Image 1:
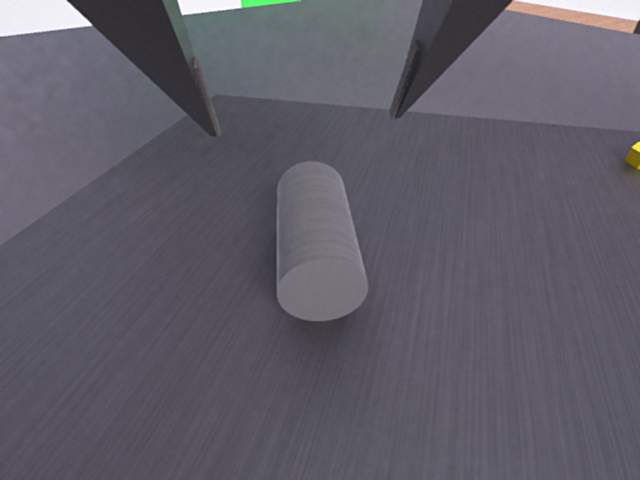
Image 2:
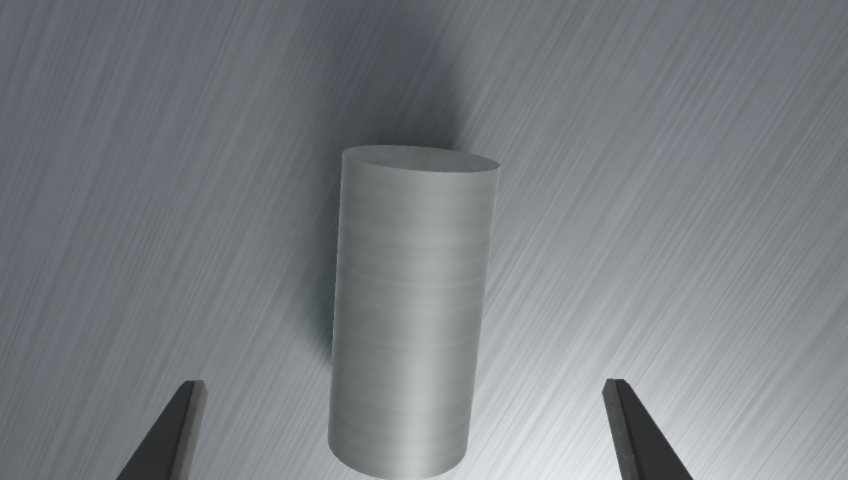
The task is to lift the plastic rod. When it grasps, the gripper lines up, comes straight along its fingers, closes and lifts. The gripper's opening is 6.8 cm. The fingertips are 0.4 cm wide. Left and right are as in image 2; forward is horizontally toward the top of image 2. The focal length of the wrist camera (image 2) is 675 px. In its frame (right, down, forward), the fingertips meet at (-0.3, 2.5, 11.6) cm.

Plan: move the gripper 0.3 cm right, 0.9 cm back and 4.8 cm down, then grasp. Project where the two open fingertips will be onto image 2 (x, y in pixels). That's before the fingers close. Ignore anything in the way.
(281, 323) and (559, 322)

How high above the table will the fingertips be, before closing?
2.2 cm

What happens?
It's held firmly, and lifts cleanly.
